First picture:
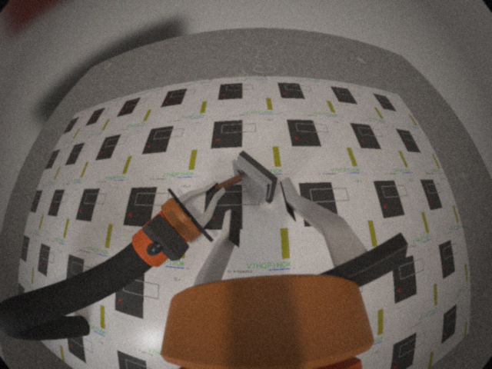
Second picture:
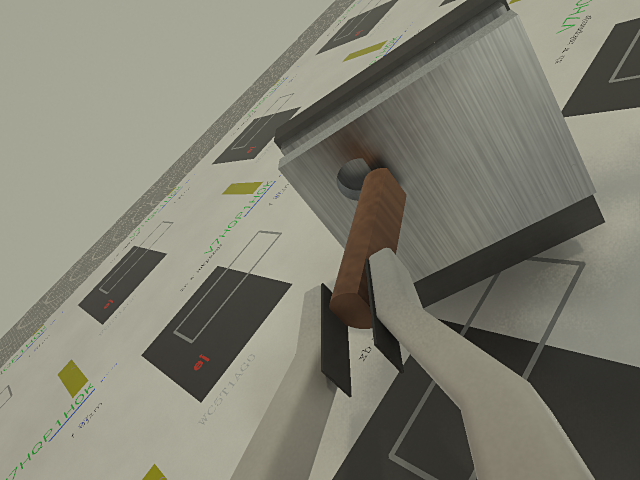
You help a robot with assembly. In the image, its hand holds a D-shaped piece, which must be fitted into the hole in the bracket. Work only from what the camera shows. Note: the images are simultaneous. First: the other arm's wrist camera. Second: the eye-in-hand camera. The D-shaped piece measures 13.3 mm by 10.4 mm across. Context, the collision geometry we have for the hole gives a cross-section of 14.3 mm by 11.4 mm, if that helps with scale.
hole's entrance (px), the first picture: [239, 173]
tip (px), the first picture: [241, 177]
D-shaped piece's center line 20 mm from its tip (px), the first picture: [230, 182]
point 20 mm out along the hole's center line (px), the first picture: [231, 180]
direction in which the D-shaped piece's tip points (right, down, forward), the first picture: [0.88, -0.44, 0.17]
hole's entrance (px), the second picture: [360, 180]
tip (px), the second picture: [386, 186]
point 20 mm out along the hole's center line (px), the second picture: [365, 216]
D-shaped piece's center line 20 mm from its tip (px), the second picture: [375, 233]
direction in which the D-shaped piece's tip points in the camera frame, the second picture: [0.23, -0.69, 0.68]
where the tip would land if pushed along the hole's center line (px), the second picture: [385, 181]
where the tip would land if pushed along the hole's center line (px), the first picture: [242, 176]

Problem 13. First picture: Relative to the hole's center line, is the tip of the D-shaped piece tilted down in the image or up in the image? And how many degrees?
down, 15°

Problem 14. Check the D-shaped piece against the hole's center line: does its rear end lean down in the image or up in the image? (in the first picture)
up

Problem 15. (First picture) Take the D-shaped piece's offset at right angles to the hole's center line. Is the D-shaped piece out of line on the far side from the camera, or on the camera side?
On the far side from the camera, 2 mm.

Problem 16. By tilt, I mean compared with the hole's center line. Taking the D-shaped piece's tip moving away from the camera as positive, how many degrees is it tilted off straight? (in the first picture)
-8°

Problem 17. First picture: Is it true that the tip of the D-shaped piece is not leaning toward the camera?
No

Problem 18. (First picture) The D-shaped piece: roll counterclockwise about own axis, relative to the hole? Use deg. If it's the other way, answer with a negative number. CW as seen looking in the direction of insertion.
2
